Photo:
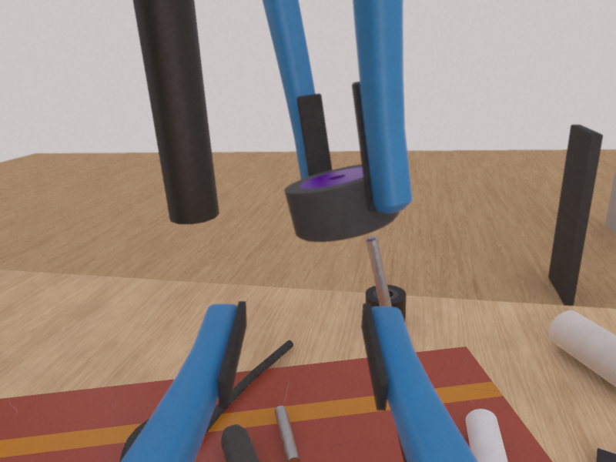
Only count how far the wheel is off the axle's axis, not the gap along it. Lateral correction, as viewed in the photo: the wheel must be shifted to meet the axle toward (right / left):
Right
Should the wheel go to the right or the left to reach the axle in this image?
The right
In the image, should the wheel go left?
No
